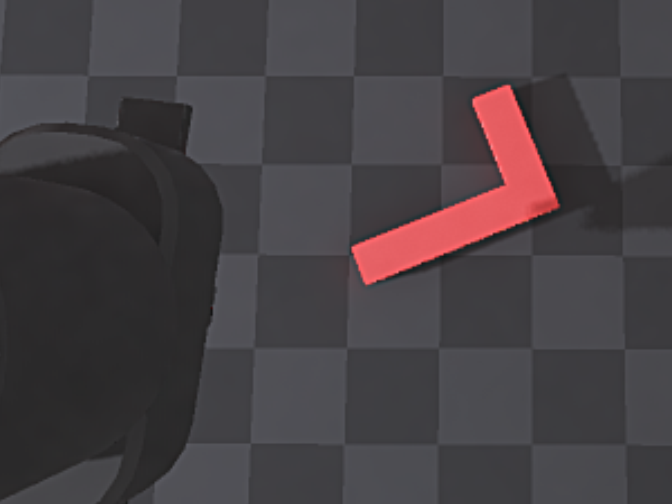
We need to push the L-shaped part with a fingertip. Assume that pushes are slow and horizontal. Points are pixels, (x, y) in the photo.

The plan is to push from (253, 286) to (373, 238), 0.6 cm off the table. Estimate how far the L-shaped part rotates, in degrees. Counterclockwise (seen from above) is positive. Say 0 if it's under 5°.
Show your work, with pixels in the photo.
In the photo, it goes mostly right.
The center of mass is at (472, 198).
The push's line passes through the center of mass.
Pushing right, through the center of mass, slides it with almost no turn.
Answer: 0
